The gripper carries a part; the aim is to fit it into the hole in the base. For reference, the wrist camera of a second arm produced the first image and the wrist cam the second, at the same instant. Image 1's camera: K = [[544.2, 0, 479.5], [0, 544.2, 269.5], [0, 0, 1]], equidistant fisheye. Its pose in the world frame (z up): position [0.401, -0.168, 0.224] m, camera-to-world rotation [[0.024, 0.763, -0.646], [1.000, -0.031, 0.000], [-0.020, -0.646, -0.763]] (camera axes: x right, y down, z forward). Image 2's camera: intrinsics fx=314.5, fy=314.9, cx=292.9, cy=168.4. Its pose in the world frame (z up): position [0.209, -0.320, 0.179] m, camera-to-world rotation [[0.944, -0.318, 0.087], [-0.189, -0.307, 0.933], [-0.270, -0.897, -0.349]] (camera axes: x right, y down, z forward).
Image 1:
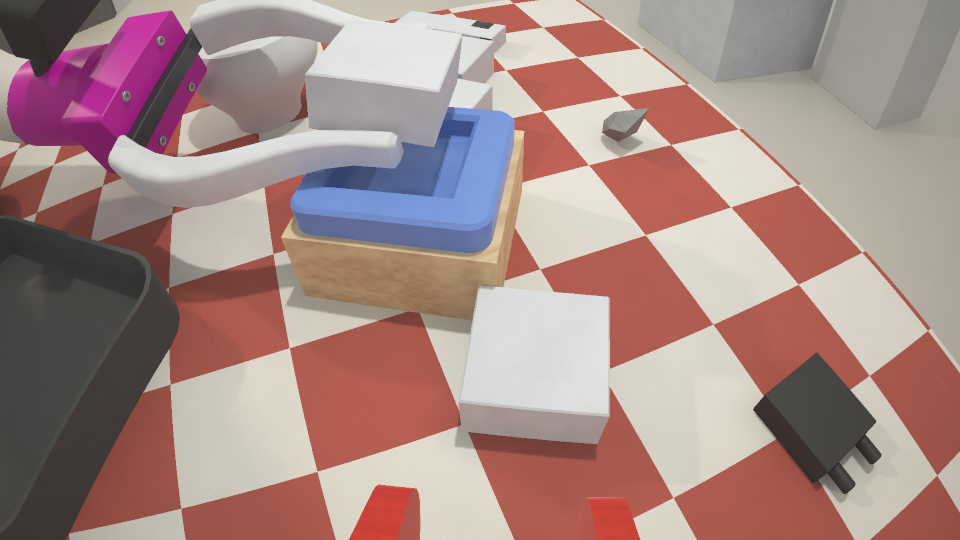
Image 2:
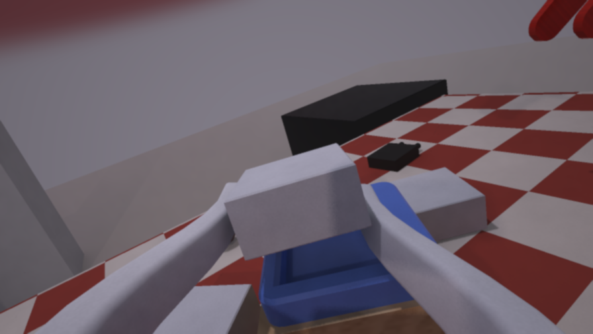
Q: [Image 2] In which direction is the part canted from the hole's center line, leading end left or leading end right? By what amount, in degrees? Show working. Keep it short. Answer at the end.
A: Leading end at [305, 219]
20 mm back along its center line: [292, 176]
If it were straight, that would be at [293, 178]
The difference has a component of 0.6 px left
At about 2.43 px/mm, that's 0.6 / 2.43 = 0.2 mm
Its top leans asin(0.2 / 20) = 1° that way, so its leading end points right
So: Right, 1 degree
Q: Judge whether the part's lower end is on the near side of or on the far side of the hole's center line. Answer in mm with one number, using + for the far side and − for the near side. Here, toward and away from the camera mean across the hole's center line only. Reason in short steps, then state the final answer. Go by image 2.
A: Image 2: leading end at [305, 219], hole at [331, 233]
Image 1: leading end at [387, 104], hole at [402, 147]
Let g be the gap along the axis, d the offset away from image 2's camera, and s the offset to the right in image 2
s ≈ -9.1 mm
In image 2 it looks 8.6 mm out along the axis: 0.83 g + 0.55 d + 0.02 s = 8.6
In image 1 it looks -3.4 mm across the axis (right is positive): 0.96 d - 0.28 s = -3.4
Solving: g = 14.7 mm, d = -6.2 mm
So: -6.2
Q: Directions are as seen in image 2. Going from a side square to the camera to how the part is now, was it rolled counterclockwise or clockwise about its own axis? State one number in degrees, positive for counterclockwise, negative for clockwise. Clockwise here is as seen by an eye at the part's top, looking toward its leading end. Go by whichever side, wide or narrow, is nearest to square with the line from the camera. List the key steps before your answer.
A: Across its leading end, its midline runs from [255, 233] to [357, 204]
Square to the camera, that would run from [254, 235] to [356, 203]
So it's rolled about 5° clockwise
So: -5
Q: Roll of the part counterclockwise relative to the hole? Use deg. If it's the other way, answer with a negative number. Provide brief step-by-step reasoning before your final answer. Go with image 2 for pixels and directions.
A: Across its leading end, its midline runs from [255, 233] to [357, 204]
Matched to the hole, that would run from [255, 232] to [357, 205]
So it's rolled about 2° counterclockwise
So: 2
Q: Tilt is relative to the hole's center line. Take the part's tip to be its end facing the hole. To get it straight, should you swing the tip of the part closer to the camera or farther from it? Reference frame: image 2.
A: farther
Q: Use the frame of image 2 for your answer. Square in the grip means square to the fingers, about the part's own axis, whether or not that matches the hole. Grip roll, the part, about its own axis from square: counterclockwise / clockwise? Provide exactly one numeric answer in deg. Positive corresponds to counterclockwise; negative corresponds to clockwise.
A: 0
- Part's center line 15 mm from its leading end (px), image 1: [388, 71]
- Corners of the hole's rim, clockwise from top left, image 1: [364, 110], [474, 117], [449, 194], [322, 183]
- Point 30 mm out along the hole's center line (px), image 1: [393, 82]
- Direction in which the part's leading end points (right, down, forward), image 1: [-0.12, 0.64, 0.76]
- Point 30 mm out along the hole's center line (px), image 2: [315, 176]
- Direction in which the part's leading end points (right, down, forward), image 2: [0.29, 0.93, 0.21]
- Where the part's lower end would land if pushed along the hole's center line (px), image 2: [314, 247]
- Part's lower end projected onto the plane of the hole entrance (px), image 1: [391, 134]
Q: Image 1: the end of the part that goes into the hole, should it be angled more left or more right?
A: right
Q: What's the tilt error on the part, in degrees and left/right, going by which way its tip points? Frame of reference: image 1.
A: 8° left
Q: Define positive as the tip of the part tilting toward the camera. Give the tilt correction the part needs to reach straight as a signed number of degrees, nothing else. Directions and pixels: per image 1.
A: 2
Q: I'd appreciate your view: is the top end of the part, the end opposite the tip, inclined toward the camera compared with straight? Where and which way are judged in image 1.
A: Yes
